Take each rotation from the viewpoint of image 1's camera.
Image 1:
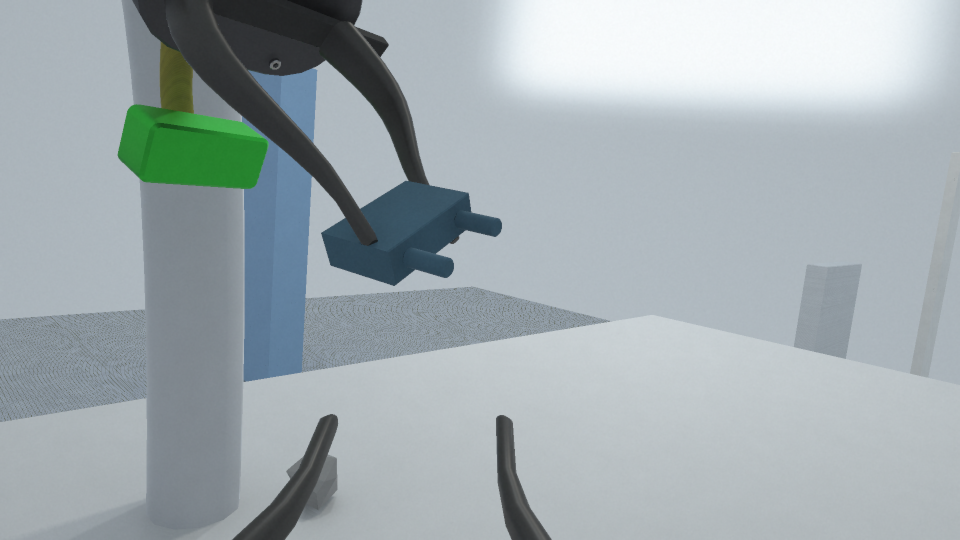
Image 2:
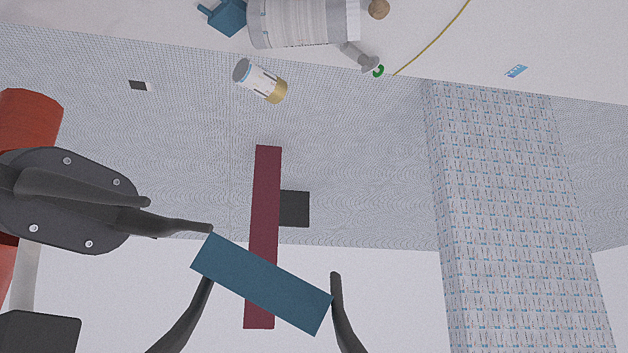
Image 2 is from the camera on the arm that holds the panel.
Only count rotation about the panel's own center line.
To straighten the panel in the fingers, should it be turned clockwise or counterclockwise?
clockwise
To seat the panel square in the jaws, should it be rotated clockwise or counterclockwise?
clockwise
